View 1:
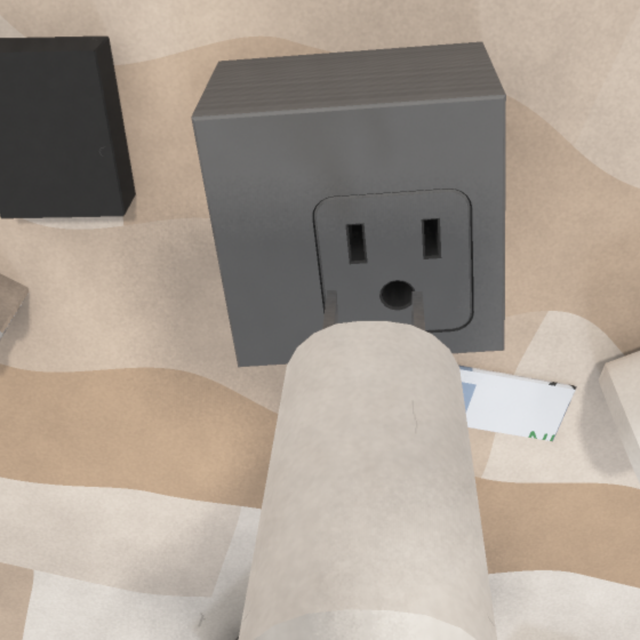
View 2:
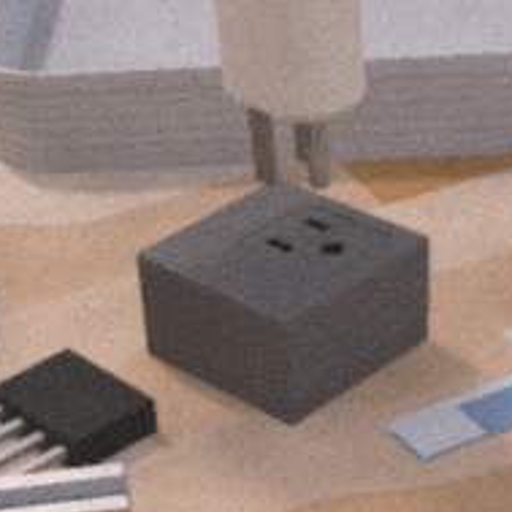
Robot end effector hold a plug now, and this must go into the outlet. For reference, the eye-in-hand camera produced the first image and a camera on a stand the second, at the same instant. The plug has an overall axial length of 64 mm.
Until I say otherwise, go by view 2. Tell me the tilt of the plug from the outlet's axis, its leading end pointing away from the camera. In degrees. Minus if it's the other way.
-1
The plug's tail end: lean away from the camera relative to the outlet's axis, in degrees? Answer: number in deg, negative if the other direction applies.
1
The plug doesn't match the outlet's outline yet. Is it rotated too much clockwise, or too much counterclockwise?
It's rotated too much clockwise.
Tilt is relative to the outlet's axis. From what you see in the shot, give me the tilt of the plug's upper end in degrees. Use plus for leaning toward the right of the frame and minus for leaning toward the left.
-3°
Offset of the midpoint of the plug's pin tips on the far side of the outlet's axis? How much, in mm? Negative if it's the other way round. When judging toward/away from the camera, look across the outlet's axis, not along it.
-4
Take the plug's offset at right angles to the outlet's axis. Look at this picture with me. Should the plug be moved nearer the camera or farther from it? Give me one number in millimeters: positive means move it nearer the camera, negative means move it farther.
-4 mm
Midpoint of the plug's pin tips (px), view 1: [374, 335]
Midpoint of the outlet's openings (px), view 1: [395, 267]
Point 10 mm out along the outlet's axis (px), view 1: [398, 300]
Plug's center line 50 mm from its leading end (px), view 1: [369, 626]
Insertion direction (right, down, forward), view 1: [-0.01, -0.47, 0.88]
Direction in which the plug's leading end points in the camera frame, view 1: [0.02, -0.42, 0.91]
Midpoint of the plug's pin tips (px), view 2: [302, 179]
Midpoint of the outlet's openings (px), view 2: [314, 240]
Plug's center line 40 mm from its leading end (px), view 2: [286, 4]
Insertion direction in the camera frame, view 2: [0.06, 0.74, 0.67]
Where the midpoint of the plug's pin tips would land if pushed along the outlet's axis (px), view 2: [305, 248]
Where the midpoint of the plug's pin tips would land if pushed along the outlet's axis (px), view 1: [373, 273]
